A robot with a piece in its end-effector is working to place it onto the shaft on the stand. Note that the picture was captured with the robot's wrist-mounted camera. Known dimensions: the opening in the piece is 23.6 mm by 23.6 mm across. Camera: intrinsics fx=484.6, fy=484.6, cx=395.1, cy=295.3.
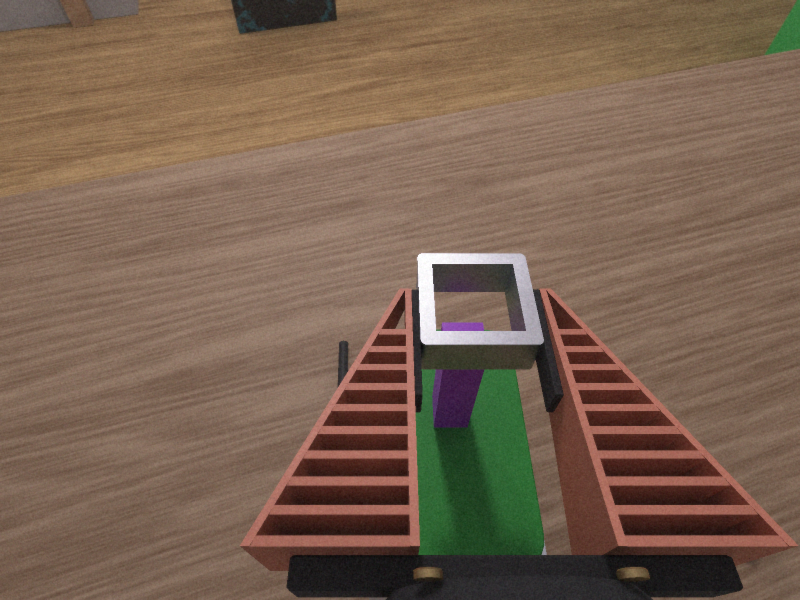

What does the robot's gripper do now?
It's lined up and straight, so slide it straight on.

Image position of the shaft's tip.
(464, 339)

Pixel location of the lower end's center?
(470, 323)

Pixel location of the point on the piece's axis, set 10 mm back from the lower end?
(475, 302)

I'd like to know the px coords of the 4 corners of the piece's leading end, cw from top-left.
(415, 282), (515, 282), (533, 370), (418, 370)

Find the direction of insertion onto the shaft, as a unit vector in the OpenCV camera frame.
[0.00, 0.61, 0.79]

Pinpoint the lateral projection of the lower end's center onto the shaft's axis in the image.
(469, 315)

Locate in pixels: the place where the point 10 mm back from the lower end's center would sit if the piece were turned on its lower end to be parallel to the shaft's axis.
(475, 302)

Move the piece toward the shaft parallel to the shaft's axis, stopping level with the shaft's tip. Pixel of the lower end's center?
(465, 347)
